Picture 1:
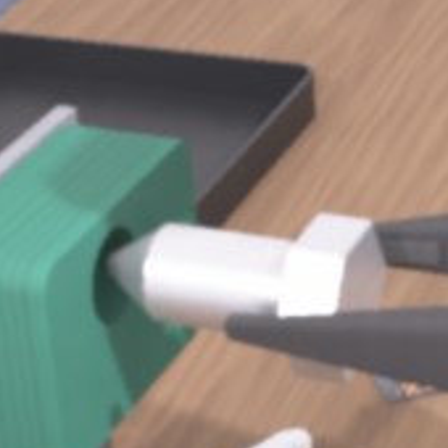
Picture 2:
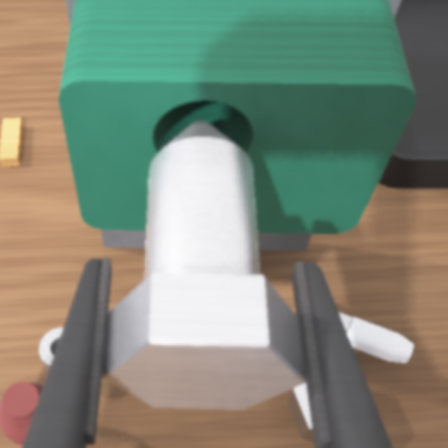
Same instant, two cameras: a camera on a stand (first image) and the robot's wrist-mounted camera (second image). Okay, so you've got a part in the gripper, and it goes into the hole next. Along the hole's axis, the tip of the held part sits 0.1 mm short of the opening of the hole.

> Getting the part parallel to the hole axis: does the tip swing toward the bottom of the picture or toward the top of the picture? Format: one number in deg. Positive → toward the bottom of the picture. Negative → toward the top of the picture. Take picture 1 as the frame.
0

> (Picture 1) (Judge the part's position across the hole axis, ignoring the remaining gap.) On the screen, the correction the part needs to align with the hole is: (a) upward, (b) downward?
(b) downward

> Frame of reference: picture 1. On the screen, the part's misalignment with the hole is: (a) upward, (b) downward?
(a) upward

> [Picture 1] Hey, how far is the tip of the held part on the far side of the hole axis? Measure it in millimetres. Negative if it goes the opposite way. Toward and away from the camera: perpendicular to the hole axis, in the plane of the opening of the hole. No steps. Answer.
-3

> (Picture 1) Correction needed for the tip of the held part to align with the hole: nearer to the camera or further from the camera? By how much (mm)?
3 mm further
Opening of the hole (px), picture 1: (114, 275)
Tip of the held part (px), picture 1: (112, 264)
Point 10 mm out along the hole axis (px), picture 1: (149, 281)
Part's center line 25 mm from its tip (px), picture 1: (201, 278)
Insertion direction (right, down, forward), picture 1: [-0.93, -0.19, 0.32]
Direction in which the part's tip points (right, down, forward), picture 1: [-0.93, -0.19, 0.32]
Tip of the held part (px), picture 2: (200, 128)
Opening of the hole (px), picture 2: (202, 138)
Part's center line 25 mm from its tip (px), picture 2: (201, 207)
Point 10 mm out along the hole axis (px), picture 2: (202, 167)
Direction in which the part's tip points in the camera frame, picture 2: [0.03, -0.86, 0.51]
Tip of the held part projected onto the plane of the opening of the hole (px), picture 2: (200, 128)
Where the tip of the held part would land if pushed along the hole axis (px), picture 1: (112, 264)
